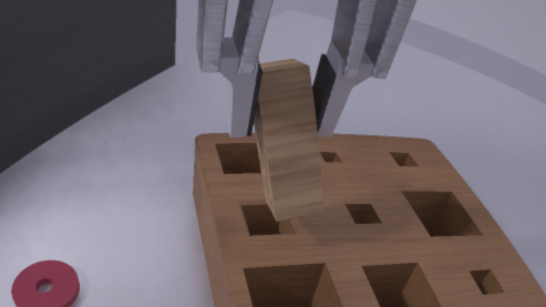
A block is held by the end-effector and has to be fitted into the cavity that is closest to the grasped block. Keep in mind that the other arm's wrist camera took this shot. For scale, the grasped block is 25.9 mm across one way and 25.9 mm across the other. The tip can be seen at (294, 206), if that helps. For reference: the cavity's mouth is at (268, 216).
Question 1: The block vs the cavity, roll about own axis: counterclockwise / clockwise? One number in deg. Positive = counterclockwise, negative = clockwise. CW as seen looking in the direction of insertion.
-1.0
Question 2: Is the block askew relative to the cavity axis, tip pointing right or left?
Right
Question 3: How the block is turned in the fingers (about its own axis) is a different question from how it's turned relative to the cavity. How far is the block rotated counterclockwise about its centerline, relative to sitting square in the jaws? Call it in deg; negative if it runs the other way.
-1.5
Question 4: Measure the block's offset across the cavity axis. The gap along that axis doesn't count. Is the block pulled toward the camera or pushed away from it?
pulled
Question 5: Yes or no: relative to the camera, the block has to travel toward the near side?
No
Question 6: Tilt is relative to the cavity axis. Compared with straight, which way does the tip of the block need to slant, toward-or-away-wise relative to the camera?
Away from the camera
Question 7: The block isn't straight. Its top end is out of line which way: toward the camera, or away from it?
away
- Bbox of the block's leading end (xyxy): [267, 193, 323, 221]
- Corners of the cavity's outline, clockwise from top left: (241, 202), (284, 201), (296, 231), (250, 233)
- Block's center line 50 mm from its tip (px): (282, 118)
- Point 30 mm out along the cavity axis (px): (275, 175)
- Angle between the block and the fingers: 29.3°
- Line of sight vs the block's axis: 62.6°
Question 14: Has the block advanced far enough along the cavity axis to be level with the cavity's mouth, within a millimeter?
No
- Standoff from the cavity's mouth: 0.0205 m
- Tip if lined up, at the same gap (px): (273, 188)
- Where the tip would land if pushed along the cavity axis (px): (287, 234)
